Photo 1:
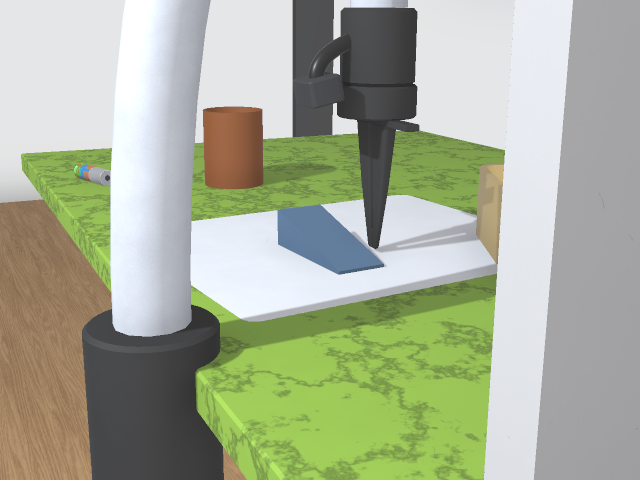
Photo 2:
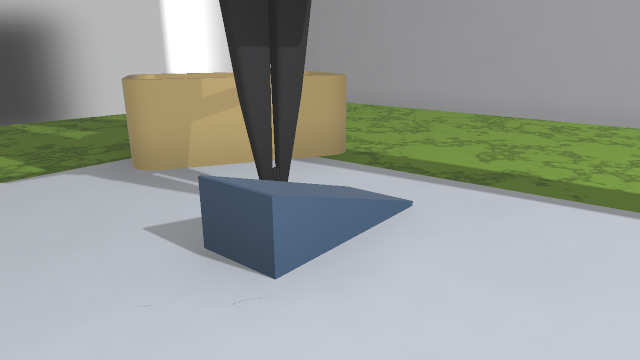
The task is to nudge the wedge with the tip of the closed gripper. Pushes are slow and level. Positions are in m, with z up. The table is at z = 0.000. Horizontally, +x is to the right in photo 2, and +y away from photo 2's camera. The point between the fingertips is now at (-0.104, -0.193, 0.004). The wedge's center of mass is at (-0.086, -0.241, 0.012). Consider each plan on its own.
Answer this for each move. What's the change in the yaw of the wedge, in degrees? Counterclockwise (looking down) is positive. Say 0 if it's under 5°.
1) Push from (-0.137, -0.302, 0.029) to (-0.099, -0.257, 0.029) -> 0
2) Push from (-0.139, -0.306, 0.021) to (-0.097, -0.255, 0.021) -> 0
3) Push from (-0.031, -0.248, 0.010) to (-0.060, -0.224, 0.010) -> 15
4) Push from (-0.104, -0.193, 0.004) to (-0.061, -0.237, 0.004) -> -37
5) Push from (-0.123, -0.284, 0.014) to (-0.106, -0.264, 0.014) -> 0
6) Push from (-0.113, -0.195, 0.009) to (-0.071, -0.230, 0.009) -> -26
